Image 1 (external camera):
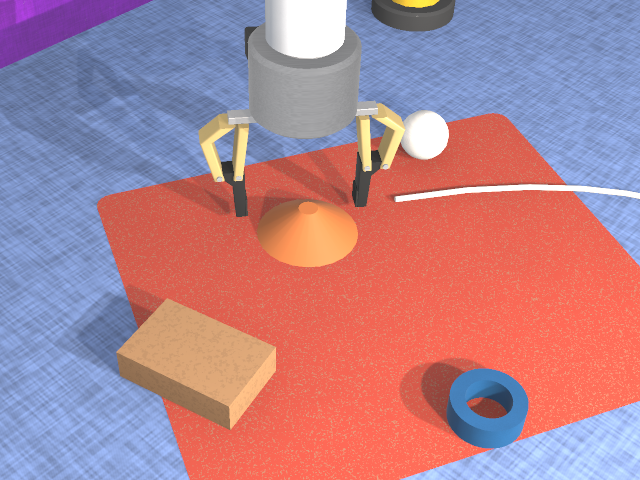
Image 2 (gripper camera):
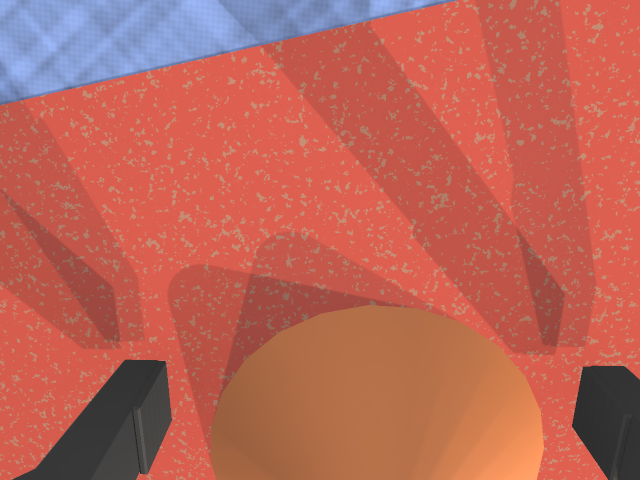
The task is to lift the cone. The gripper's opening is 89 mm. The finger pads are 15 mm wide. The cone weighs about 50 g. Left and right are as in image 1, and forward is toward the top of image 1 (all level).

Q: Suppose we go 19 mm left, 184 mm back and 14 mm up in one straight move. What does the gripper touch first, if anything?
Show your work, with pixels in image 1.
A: Path of the gripper's tip: (300, 205) to (269, 367)
Height above the table: 8 mm to 22 mm
After 127 mm, a finger hits the sponge at (206, 316).
Answer: The sponge
